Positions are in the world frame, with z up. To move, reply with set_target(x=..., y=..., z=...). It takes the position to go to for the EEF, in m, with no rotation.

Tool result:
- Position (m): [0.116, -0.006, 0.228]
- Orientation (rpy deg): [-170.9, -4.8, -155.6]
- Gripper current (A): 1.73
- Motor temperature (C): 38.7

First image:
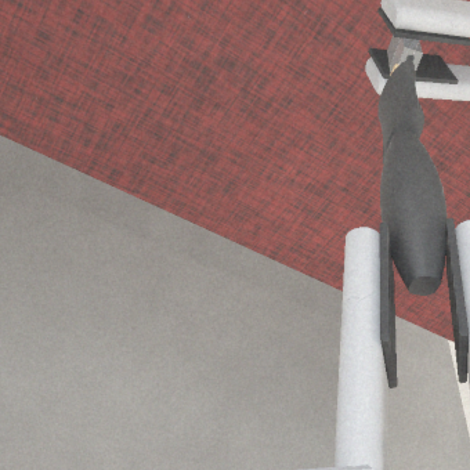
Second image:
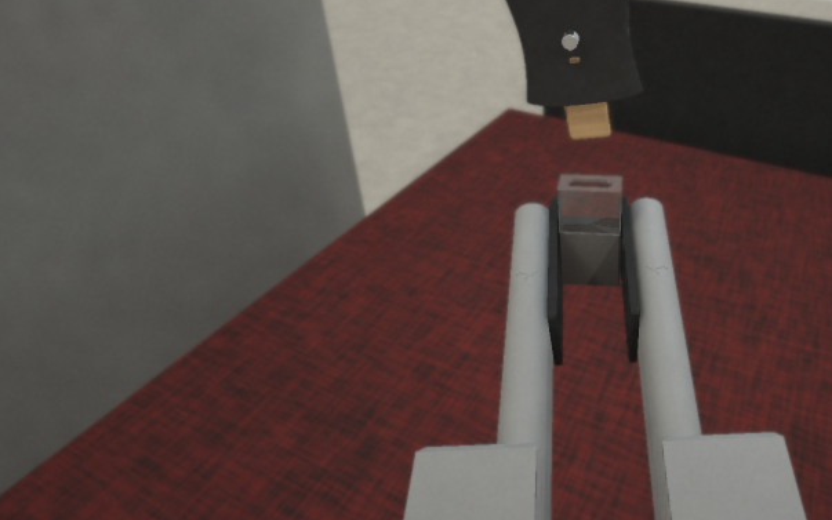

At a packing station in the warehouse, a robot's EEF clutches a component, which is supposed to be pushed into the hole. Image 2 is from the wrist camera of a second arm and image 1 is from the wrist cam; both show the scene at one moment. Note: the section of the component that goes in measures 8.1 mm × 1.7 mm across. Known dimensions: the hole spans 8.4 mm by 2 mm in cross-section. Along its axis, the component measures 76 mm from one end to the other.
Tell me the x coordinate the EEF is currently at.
0.116 m
